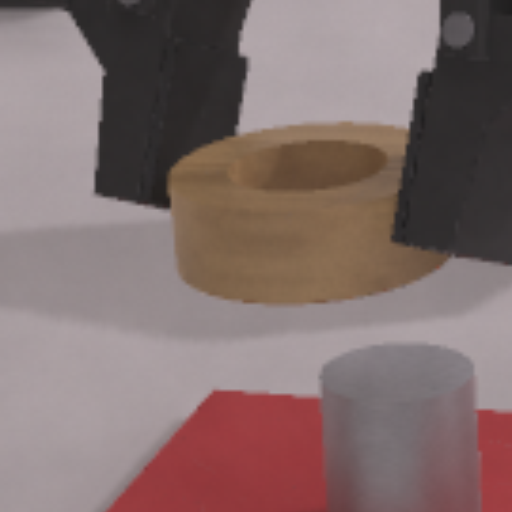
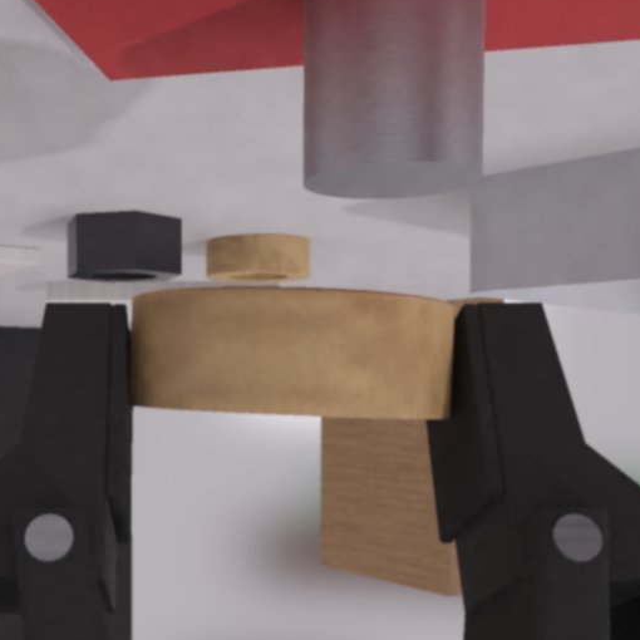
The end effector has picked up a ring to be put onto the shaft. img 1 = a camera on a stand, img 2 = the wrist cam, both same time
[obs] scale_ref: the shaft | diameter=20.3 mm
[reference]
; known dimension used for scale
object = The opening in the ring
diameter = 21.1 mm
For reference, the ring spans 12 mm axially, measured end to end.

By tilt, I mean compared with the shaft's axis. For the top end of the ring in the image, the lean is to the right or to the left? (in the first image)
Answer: left

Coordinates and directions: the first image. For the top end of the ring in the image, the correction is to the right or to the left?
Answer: right

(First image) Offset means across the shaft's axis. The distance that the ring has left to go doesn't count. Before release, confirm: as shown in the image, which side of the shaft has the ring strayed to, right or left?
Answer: Left

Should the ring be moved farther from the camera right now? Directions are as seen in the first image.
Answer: No

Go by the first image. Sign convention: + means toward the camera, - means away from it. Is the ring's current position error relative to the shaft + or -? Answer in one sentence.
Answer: The error is -.

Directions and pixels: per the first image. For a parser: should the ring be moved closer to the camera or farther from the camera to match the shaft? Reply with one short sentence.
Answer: It should be moved closer to the camera.
